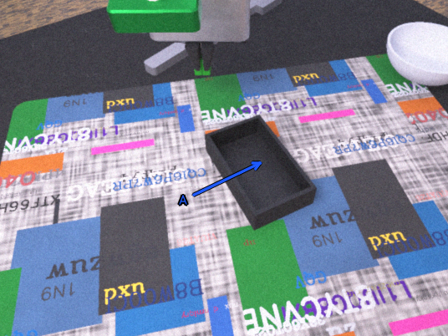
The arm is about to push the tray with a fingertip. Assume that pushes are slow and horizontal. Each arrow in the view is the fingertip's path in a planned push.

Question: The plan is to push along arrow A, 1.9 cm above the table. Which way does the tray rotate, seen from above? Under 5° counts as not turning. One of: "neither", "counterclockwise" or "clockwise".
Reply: neither

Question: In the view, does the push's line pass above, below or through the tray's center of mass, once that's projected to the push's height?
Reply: Through it

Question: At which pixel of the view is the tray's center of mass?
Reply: (256, 170)

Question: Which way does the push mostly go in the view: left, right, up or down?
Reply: right

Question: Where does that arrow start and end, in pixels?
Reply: From (193, 194) to (260, 163)
